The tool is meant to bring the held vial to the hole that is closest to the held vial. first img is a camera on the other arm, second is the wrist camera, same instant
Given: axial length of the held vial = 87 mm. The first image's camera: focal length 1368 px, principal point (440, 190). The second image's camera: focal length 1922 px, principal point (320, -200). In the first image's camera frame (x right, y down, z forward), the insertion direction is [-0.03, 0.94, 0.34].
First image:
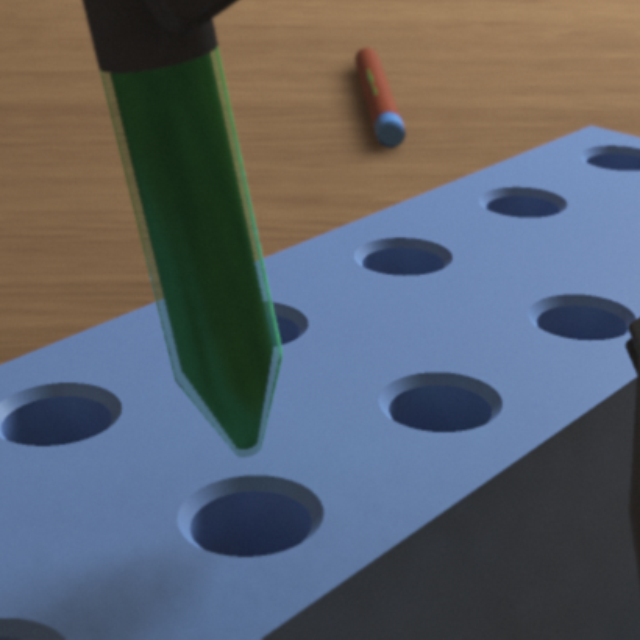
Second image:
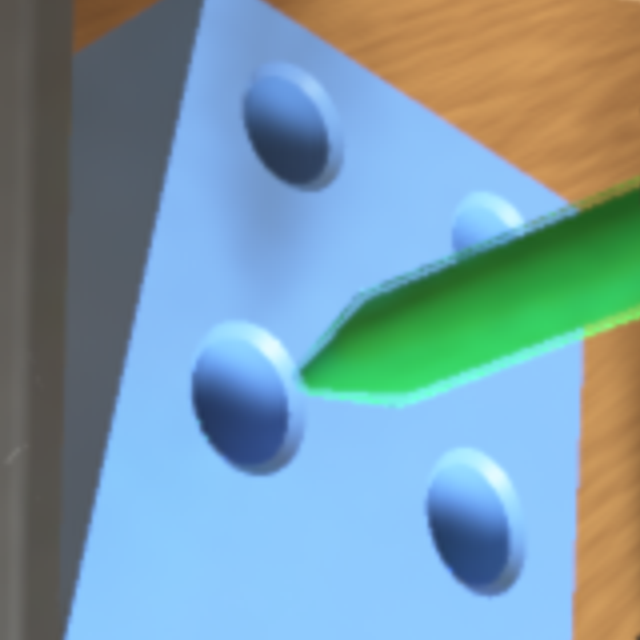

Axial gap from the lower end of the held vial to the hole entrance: 7.7 mm
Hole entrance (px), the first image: (251, 514)
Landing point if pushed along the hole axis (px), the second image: (252, 400)
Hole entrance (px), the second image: (249, 397)
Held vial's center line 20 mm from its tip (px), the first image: (209, 279)
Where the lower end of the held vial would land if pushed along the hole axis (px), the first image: (249, 511)
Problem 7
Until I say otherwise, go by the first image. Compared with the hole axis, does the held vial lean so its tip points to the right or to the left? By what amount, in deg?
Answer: 10 degrees right
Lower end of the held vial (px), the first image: (248, 450)
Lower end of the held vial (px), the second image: (301, 380)
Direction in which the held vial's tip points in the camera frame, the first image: [0.15, 0.93, 0.33]
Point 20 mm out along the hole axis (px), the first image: (248, 347)
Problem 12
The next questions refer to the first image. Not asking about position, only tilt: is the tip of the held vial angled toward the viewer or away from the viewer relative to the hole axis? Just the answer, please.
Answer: Toward
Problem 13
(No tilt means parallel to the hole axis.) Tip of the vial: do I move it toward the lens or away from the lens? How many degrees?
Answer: Away from the lens, 2°
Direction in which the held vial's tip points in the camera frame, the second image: [-0.78, 0.44, 0.45]
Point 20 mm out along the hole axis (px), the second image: (383, 341)
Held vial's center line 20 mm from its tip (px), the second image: (463, 315)
